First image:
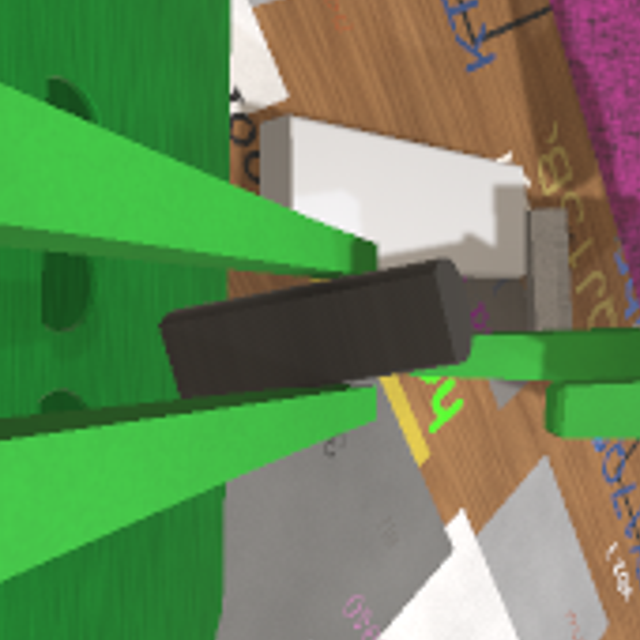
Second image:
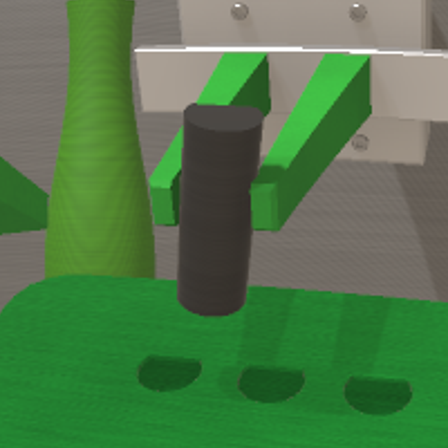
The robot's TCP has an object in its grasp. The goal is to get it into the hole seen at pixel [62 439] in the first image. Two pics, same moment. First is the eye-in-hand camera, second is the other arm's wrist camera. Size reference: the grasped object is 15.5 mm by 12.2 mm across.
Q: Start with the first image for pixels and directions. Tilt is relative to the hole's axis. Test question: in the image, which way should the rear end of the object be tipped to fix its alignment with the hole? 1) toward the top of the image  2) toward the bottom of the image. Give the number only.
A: 2
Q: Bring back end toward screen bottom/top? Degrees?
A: Toward screen bottom, 9°
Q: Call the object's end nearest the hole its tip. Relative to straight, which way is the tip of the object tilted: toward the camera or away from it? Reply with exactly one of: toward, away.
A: away
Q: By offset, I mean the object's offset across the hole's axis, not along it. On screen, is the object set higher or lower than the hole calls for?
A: higher
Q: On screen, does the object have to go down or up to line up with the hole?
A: Down
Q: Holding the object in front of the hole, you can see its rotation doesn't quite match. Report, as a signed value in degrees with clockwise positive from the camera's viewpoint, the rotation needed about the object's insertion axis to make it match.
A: +14 degrees
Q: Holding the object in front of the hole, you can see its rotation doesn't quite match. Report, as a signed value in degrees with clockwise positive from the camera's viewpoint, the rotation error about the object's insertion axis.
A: -14 degrees
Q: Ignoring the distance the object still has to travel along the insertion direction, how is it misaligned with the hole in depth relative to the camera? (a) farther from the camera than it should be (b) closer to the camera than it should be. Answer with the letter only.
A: b
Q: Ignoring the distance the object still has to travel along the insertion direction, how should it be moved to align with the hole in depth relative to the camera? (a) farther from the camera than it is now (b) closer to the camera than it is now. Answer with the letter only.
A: a
